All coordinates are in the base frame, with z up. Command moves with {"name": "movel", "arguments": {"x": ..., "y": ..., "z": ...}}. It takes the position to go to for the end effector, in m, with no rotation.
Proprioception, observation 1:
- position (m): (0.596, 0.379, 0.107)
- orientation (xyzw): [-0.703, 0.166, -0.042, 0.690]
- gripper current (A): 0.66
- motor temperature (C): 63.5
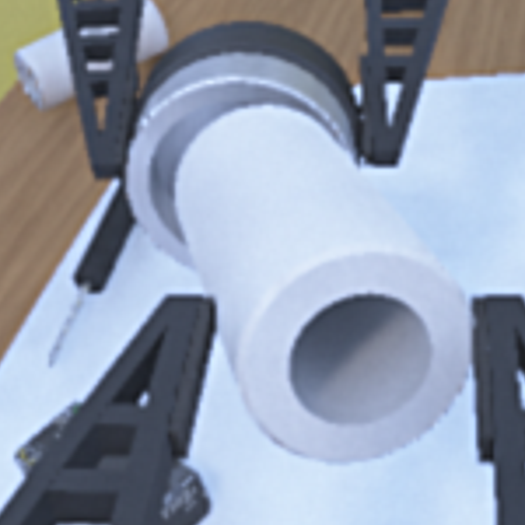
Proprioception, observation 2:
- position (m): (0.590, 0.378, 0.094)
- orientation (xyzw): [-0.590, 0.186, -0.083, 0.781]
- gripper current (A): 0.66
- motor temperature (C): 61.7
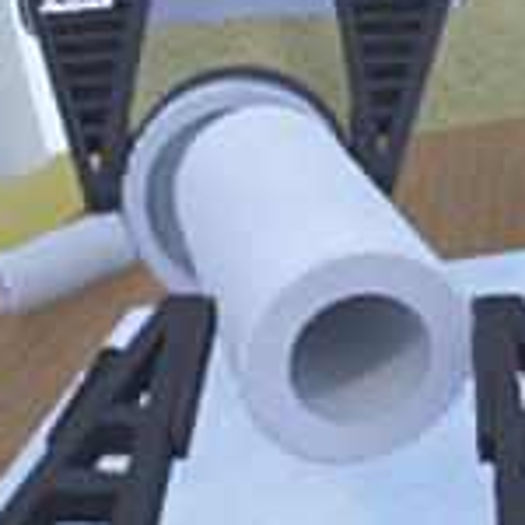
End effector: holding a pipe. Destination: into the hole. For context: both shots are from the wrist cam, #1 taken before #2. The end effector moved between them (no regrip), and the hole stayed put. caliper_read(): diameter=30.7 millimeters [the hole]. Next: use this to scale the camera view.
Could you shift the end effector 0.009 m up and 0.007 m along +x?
{"name": "movel", "arguments": {"x": 0.597, "y": 0.378, "z": 0.103}}
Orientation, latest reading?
[-0.590, 0.186, -0.083, 0.781]
